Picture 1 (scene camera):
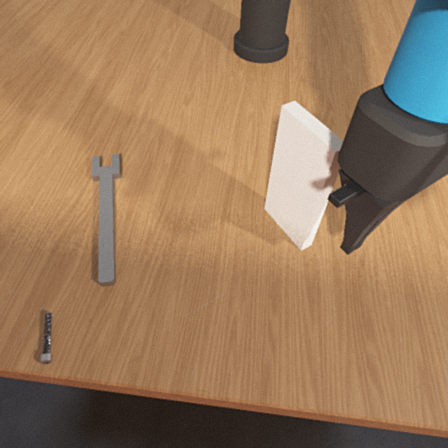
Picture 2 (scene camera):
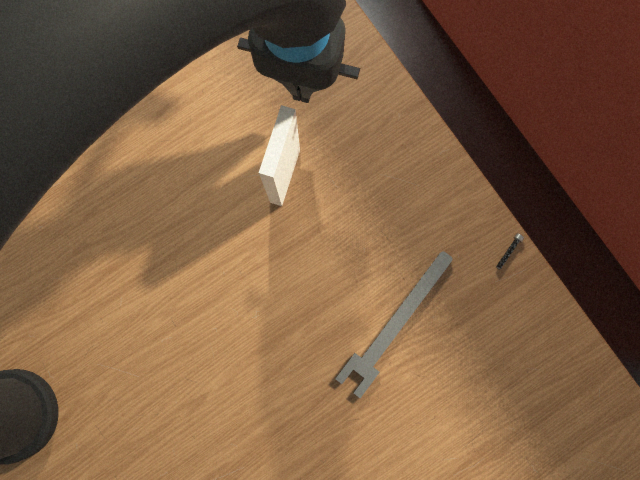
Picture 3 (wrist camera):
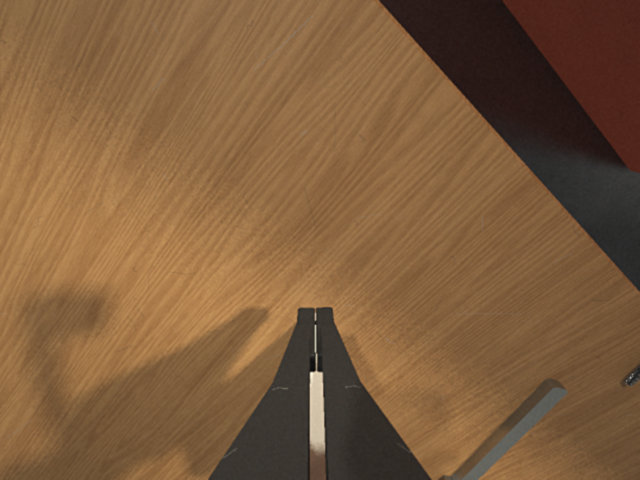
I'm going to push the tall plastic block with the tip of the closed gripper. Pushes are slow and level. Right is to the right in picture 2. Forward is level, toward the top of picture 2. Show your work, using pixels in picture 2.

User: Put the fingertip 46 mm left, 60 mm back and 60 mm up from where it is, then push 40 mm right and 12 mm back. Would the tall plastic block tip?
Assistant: Center of mass: [281, 160]
Path: [247, 137] to [292, 151]
The push is 111 mm up, and the edge of the base is 7 mm past the center of mass.
Tipping takes table friction over about 0.1, and most tables have more.
Answer: Yes.
